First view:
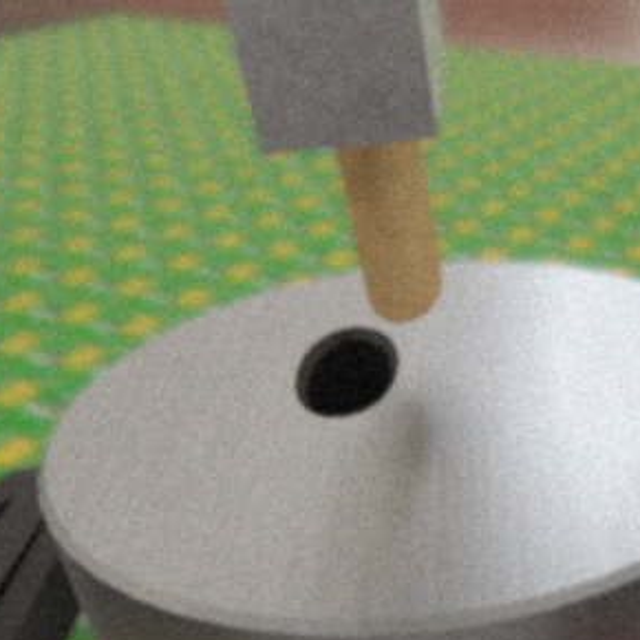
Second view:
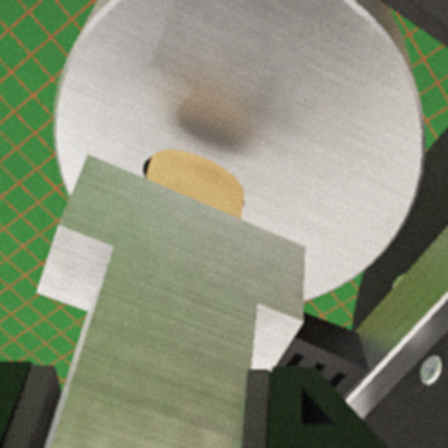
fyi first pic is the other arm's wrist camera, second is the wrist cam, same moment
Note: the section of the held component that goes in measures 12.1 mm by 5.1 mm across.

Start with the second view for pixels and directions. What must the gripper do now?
Swing the held component's tail end 3 degrees towards the camera, pivoting on its tip. Shift the held component 4.7 mm away from the camera. Then guide it straight in.
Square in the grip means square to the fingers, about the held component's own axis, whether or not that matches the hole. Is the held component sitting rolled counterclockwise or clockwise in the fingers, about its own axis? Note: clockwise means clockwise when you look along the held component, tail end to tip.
Clockwise
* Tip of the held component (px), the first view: [406, 288]
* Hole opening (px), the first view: [347, 368]
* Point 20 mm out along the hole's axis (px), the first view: [290, 59]
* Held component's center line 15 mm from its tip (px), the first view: [360, 47]
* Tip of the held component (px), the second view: [199, 174]
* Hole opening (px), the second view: [194, 186]
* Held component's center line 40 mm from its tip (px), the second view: [151, 405]
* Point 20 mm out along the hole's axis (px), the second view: [178, 272]
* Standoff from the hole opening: 5.4 mm
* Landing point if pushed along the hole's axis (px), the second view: [202, 154]
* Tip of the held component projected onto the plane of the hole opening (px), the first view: [416, 360]
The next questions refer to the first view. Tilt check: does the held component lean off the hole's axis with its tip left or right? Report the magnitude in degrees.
Right, 3 degrees
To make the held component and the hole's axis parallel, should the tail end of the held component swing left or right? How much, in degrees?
Right, 3 degrees
